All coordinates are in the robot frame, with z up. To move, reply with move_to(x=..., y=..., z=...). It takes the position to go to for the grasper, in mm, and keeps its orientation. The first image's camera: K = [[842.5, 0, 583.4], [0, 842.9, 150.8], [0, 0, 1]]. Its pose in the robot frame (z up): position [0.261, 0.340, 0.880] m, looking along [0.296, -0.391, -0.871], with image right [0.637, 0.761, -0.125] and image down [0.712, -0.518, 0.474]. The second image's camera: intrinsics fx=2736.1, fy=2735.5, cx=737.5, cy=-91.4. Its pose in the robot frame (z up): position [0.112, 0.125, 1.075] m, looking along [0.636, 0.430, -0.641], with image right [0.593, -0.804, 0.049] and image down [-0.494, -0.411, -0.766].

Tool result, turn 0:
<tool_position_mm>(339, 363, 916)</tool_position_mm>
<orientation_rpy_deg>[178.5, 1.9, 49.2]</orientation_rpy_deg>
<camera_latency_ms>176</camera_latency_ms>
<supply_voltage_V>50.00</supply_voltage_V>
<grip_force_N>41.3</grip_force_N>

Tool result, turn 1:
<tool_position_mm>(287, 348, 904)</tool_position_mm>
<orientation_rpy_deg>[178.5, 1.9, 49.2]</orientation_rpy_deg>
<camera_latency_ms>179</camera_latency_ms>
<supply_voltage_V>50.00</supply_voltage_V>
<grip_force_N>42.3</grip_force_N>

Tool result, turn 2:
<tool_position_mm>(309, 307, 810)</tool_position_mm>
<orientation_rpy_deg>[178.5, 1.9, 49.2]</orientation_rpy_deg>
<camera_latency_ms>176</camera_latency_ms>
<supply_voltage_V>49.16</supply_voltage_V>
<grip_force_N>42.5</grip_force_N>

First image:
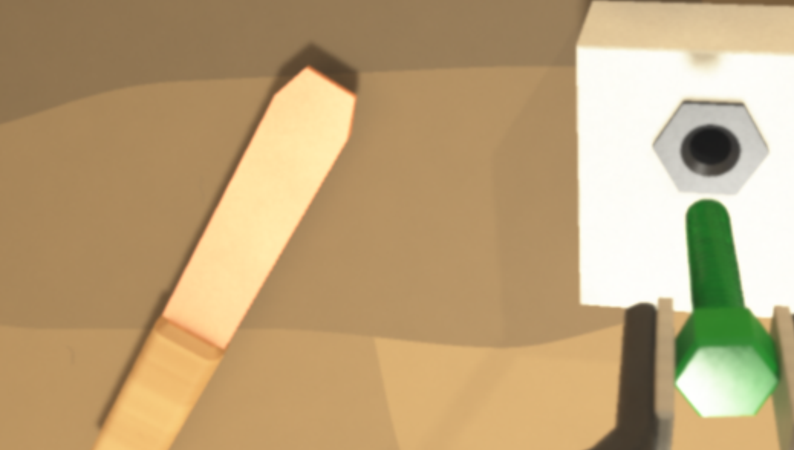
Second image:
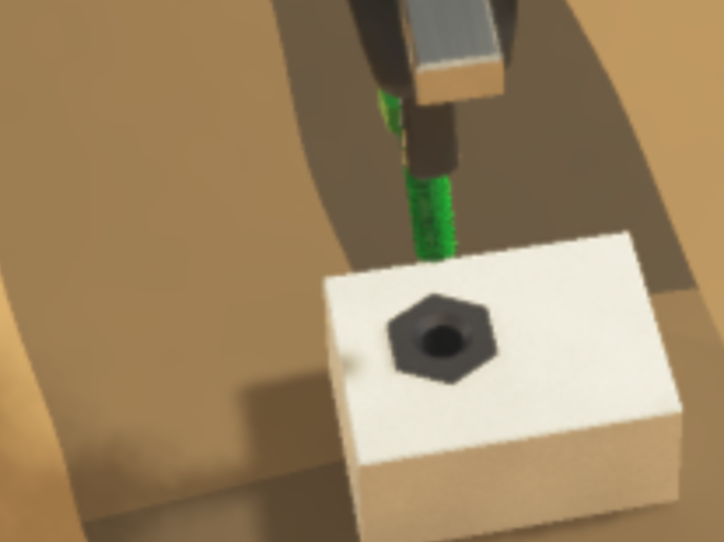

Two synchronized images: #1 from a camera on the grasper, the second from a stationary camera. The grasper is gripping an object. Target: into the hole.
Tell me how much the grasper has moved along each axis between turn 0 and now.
(-30, -56, -106)

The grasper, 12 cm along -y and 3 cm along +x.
move_to(x=339, y=187, z=810)
